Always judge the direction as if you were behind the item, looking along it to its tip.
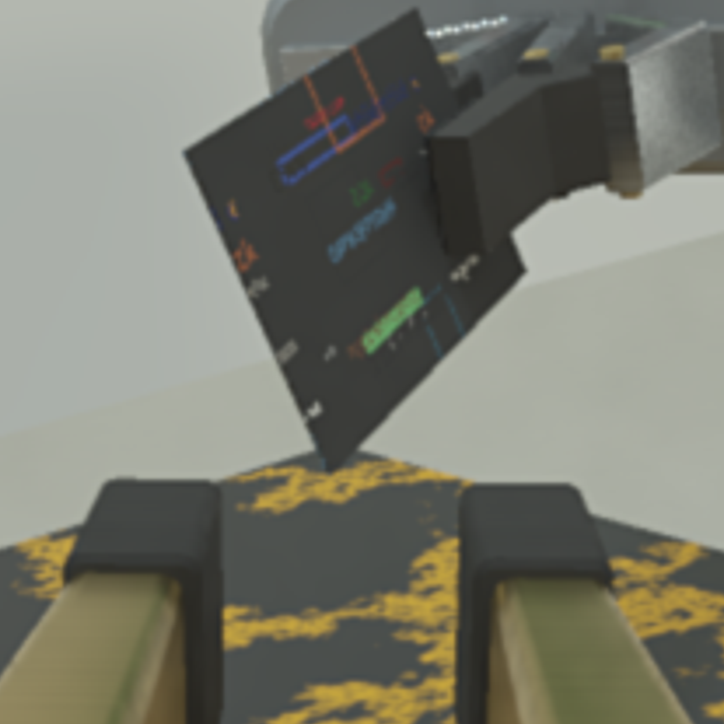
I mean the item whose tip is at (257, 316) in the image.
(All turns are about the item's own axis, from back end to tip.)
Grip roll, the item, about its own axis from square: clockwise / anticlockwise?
clockwise

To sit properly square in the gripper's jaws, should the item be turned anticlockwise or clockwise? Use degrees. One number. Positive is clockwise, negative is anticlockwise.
-15
